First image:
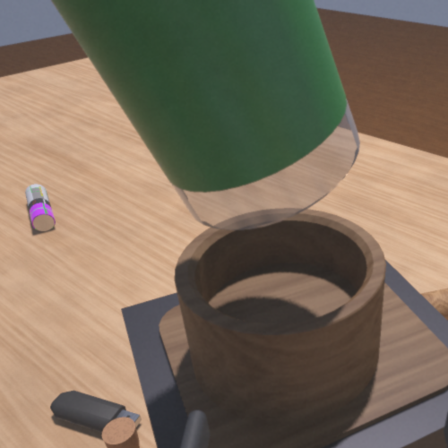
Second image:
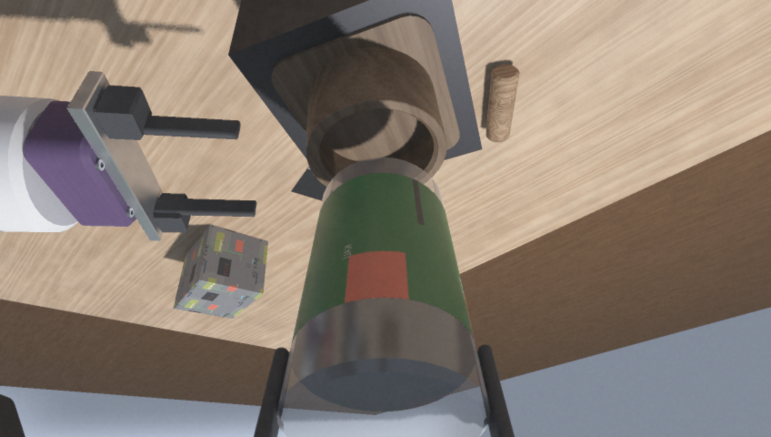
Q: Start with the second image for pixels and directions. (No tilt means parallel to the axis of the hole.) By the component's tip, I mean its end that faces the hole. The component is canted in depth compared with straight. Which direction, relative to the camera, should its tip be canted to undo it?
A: Toward the camera
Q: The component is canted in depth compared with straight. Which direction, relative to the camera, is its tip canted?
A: Away from the camera
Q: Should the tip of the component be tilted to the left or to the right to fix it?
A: The tip should be tilted to the left.
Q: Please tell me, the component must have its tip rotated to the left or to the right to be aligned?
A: To the left.
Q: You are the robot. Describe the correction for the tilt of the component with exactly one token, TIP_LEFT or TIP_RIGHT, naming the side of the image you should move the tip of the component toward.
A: TIP_LEFT
